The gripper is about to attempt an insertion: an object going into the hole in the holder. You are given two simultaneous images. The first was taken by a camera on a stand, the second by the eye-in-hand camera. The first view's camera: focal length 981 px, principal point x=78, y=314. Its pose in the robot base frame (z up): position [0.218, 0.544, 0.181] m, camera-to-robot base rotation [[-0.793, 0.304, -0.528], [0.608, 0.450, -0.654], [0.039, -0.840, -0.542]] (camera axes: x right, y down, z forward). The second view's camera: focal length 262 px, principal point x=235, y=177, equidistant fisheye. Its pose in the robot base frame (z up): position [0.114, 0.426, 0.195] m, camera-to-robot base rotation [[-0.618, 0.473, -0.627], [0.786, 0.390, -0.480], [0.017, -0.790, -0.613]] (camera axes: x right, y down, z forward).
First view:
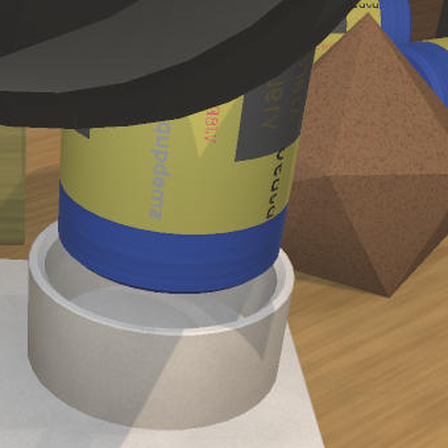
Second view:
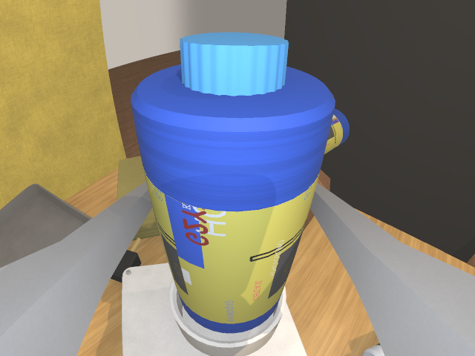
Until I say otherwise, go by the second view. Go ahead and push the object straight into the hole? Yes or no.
Yes. It's lined up and straight, so slide it straight in.
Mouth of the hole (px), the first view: x=160, y=259
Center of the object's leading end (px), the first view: x=167, y=240
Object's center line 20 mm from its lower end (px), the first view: x=175, y=170
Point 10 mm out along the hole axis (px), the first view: x=164, y=226
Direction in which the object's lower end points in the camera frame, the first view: [-0.04, 0.84, 0.54]
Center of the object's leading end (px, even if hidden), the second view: x=229, y=287
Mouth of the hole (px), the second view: x=227, y=291
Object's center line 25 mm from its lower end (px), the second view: x=230, y=264
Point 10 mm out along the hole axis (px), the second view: x=227, y=283
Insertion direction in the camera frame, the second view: [-0.02, 0.79, 0.61]
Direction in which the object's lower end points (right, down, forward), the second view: [-0.02, 0.79, 0.61]
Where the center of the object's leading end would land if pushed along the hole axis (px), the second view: x=229, y=292
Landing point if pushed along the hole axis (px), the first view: x=165, y=262
